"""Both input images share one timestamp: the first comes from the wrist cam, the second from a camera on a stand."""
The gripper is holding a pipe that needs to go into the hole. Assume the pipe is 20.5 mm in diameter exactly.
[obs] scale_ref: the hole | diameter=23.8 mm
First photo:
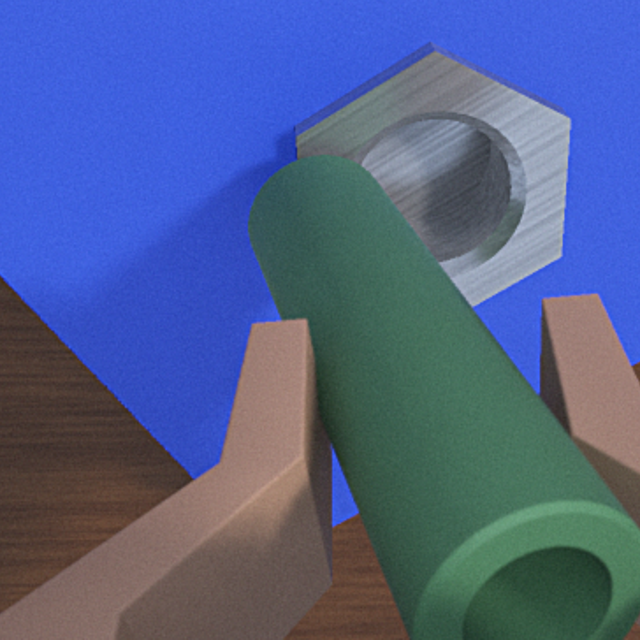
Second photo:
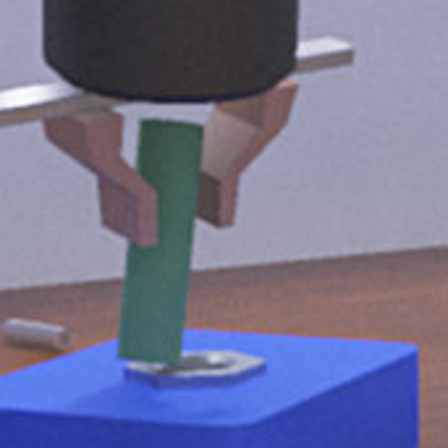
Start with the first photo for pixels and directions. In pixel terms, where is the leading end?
(318, 221)

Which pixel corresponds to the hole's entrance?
(434, 199)

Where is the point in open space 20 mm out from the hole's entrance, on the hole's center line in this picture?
(459, 267)

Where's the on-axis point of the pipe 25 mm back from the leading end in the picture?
(365, 304)

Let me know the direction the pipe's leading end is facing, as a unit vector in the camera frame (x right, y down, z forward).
[-0.26, -0.40, 0.88]

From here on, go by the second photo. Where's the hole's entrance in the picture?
(195, 363)

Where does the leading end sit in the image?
(148, 361)

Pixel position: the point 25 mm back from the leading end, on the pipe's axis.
(156, 281)

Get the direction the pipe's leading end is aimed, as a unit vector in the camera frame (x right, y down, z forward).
[-0.10, 0.99, 0.03]

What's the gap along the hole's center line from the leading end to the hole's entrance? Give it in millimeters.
2.9 mm

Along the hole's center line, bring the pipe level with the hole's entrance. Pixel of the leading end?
(148, 370)

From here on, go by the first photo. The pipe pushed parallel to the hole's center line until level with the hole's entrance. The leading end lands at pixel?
(317, 212)

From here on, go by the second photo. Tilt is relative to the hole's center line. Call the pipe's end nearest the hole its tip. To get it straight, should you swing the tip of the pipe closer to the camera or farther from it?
farther

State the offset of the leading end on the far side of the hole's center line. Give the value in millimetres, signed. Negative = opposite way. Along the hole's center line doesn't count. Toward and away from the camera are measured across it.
-9.3

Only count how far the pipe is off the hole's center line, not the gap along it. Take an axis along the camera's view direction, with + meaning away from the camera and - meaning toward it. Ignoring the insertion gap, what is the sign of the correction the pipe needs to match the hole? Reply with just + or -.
+

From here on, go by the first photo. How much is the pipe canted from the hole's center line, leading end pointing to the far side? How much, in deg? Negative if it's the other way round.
0
